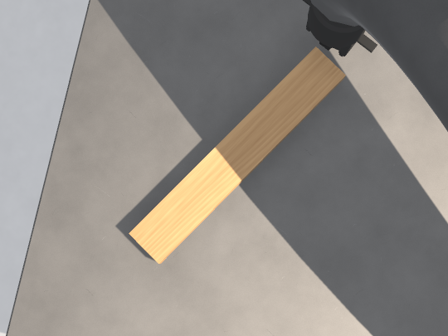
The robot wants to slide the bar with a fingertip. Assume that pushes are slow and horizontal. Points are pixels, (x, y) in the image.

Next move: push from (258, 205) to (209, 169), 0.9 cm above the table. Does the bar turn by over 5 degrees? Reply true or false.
true
